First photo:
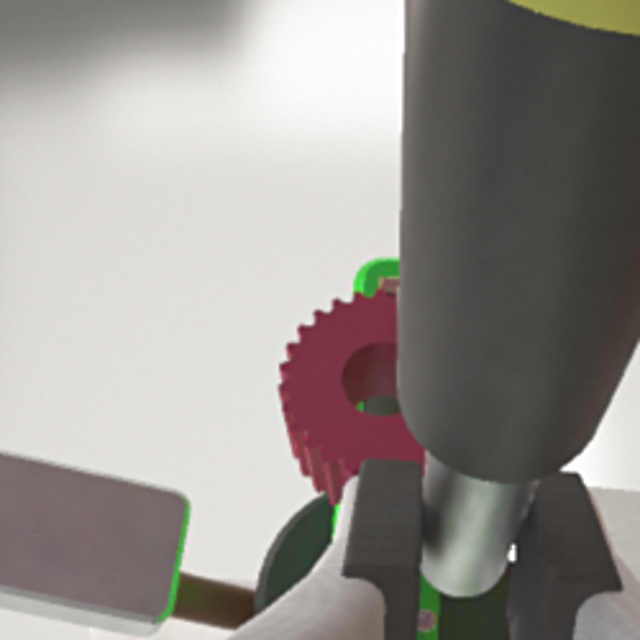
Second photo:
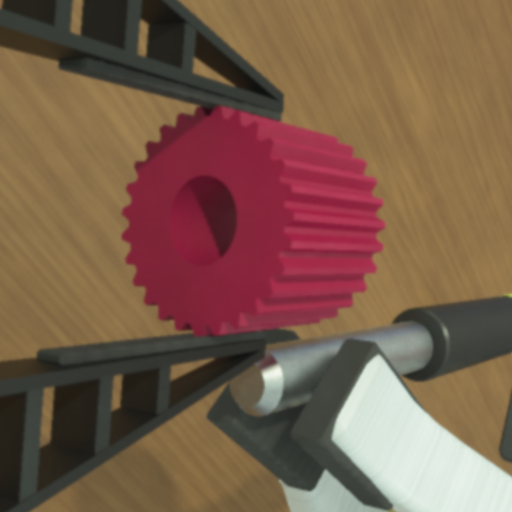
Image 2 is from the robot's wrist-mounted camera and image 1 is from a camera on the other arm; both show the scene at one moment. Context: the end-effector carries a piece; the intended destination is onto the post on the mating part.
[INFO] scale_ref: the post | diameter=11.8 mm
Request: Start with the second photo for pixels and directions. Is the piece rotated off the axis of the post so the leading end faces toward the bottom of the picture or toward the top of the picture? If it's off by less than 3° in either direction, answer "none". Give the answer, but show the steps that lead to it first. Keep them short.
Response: Leading end at [304, 227]
10 mm back along its center line: [254, 224]
If it were straight, that would be at [254, 225]
The difference has a component of 1.0 px toward the top of the picture
At about 6.88 px/mm, that's 1.0 / 6.88 = 0.1 mm
Its tail end leans asin(0.1 / 10) = 1° that way, so its leading end points toward the bottom of the picture
Final answer: none
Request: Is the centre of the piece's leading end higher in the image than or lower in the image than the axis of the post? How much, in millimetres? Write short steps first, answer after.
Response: Leading end at [304, 227], post at [246, 383]
Gap along the axis ≈ 2.1 mm
Pushed straight on, it lands at [313, 228]
Its miss has a component of 147.9 px toward the top of the picture
Scale that way ≈ 6.07 px/mm
Offset = 147.9 / 6.07 = 24.4 mm
Final answer: 24.4 mm higher
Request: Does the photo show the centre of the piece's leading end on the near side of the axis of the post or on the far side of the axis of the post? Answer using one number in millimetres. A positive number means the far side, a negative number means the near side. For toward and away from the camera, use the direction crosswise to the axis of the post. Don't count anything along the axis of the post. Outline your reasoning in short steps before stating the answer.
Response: The second photo: leading end at [304, 227], post at [246, 383]
The first photo: leading end at [383, 378], post at [461, 557]
Let g be the gap along the axis, d the offset away from the second photo's camera, and s the offset downward in the second photo
s ≈ -24.4 mm
In the second photo it looks -11.9 mm out along the axis: 0.73 g + 0.68 d + 0.09 s = -11.9
In the first photo it looks -16.9 mm across the axis (right is positive): 1.0 d + 0.01 s = -16.9
Solving: g = 2.2 mm, d = -16.7 mm
Final answer: -16.7
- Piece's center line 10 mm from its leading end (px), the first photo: [383, 406]
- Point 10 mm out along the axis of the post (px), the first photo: [456, 577]
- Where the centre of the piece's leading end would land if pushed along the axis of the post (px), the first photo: [383, 371]
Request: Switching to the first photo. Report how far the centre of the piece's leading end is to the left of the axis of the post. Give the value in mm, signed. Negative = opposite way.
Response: 12.8
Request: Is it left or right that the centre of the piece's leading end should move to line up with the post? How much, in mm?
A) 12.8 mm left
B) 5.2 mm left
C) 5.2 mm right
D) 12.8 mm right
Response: D
